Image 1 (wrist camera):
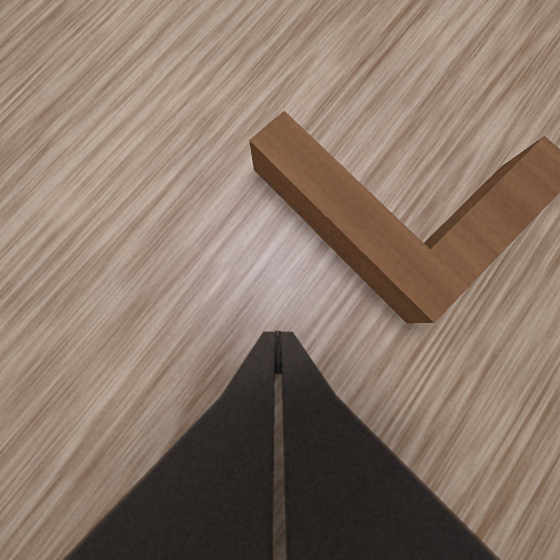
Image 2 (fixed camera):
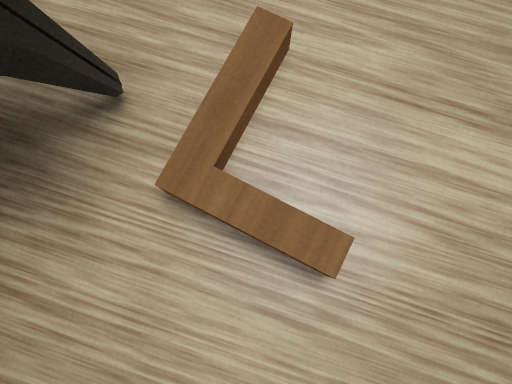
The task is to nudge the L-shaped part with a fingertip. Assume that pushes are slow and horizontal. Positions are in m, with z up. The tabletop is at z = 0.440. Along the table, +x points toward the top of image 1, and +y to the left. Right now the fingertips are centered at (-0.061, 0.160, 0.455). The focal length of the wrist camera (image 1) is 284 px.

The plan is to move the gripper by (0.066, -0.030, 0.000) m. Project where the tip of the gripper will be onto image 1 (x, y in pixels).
(337, 201)

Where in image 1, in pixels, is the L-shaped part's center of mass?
(405, 219)

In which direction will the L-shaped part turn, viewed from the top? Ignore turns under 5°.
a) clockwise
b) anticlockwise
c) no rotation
a

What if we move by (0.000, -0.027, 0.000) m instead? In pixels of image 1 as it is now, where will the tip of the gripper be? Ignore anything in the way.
(335, 335)
